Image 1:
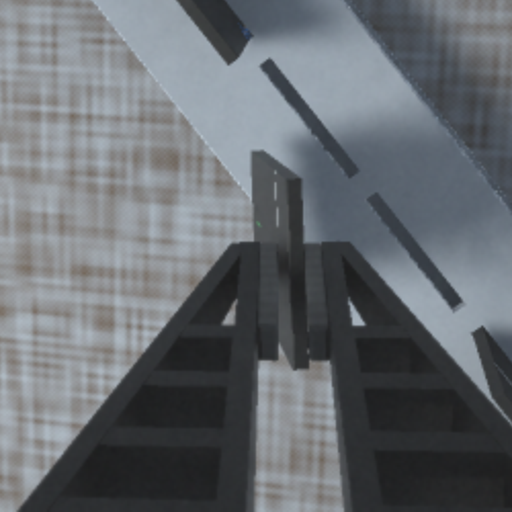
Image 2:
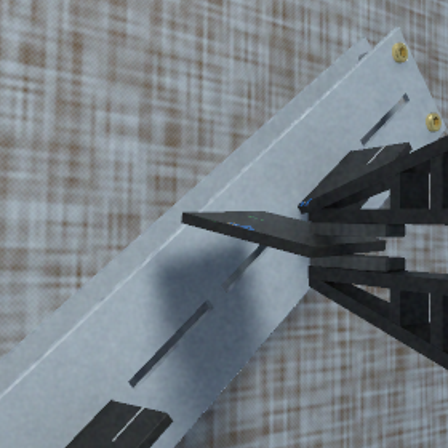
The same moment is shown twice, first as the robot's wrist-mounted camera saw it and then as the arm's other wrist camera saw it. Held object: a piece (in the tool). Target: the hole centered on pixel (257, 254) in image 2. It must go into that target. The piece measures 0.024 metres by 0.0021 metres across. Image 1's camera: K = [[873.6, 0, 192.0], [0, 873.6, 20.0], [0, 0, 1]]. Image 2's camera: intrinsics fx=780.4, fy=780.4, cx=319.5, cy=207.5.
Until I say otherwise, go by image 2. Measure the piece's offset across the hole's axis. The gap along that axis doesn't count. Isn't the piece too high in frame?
Yes

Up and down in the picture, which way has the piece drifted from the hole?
Up

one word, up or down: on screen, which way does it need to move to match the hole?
down

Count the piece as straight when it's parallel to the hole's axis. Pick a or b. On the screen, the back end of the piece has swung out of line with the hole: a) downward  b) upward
a

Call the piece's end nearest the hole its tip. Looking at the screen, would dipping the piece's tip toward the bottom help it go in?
Yes

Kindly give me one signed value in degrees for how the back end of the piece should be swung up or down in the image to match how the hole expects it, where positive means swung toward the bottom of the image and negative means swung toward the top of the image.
-14°

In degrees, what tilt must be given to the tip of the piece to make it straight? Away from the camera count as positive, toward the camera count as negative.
+10°

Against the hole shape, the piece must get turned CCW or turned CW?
CCW

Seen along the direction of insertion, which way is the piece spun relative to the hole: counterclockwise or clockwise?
It's spun clockwise.

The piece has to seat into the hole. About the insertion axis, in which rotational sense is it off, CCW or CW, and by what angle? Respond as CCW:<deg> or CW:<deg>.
CW:36

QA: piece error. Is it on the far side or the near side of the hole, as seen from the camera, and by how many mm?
Near side, 15.2 mm

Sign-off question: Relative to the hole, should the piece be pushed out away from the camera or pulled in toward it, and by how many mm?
Out away from the camera, 15.2 mm
